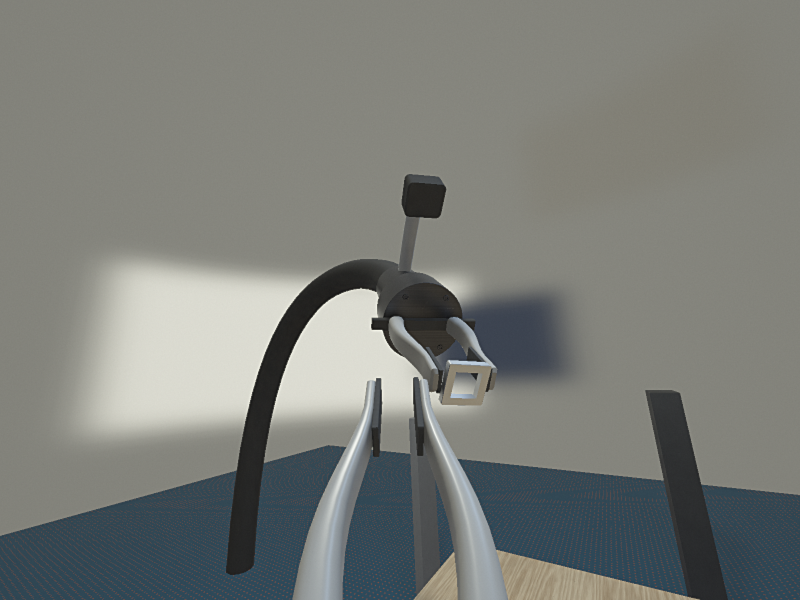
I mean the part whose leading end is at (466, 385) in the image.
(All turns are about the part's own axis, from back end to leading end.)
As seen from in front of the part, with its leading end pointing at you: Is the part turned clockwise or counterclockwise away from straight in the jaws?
Clockwise
